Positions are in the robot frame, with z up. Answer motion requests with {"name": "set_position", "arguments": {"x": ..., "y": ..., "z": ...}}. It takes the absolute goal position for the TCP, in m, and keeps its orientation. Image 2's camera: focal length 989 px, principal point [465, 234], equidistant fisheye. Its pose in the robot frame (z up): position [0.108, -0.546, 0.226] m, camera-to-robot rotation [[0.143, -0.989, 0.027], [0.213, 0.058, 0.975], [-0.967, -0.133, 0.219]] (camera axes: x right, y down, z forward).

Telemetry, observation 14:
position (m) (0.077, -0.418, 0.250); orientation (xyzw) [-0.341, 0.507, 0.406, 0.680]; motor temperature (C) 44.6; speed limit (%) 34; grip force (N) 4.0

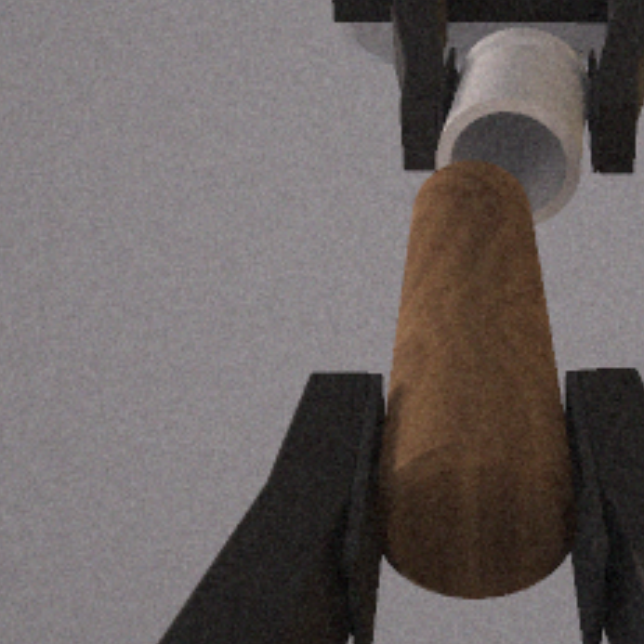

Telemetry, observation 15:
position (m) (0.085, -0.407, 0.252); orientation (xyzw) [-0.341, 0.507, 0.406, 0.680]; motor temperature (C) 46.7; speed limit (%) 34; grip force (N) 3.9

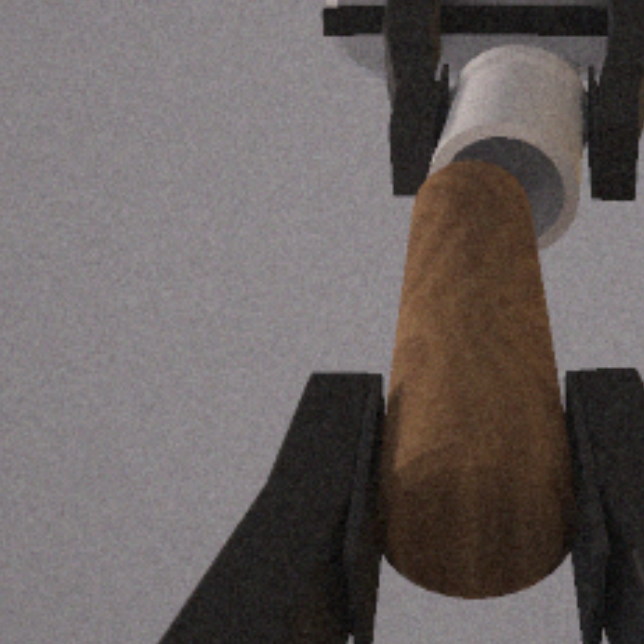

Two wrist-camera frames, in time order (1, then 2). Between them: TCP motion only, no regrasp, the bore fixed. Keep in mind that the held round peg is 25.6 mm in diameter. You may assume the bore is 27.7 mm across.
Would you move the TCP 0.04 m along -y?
{"name": "set_position", "arguments": {"x": 0.085, "y": -0.447, "z": 0.252}}
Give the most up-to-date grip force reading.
3.9 N
